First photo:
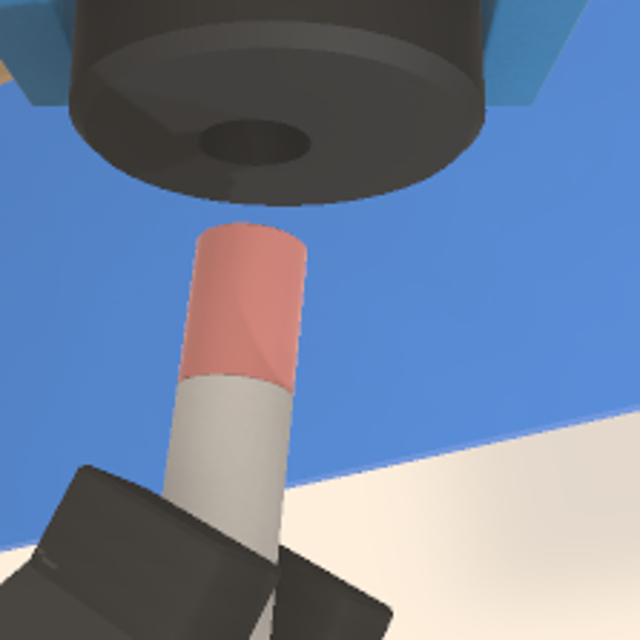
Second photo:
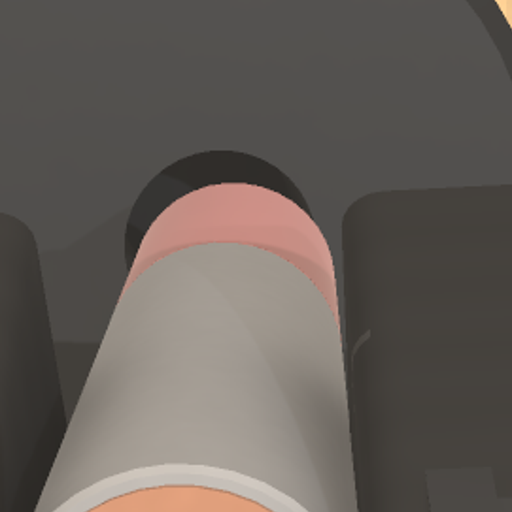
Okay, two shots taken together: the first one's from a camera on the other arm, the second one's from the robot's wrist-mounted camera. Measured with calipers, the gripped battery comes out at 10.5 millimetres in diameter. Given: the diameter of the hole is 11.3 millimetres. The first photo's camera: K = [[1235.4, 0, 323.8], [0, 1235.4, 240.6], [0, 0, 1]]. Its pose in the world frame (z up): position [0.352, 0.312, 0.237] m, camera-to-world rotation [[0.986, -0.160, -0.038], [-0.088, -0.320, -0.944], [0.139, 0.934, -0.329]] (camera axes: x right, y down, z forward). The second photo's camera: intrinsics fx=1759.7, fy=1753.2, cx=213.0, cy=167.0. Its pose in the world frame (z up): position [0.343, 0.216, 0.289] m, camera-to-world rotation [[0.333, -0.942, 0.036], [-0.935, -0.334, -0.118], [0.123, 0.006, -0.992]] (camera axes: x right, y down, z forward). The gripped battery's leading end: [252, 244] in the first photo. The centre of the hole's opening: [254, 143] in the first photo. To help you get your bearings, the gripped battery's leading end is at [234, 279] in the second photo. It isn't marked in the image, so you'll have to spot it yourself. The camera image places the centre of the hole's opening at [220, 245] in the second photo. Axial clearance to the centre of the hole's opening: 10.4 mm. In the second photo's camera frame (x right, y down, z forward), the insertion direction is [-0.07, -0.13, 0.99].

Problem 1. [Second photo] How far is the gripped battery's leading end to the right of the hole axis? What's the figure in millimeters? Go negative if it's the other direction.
0.0
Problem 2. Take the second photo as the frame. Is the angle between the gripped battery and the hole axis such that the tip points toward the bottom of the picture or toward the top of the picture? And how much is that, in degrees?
2° up
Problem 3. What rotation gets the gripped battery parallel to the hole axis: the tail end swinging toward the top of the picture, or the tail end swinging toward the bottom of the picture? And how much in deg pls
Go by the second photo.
2° up
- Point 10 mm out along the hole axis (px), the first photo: [252, 240]
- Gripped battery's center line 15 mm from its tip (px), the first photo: [234, 395]
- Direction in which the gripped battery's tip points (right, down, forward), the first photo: [0.08, -0.91, 0.41]
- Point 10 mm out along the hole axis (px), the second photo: [234, 279]
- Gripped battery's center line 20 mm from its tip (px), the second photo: [218, 392]
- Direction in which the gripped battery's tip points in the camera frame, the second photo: [0.04, -0.17, 0.98]
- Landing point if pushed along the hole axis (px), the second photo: [220, 244]
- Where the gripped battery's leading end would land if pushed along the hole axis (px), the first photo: [254, 143]
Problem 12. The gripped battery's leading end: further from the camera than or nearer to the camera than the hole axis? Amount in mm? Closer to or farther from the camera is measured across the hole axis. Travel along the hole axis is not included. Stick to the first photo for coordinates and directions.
0.0 mm
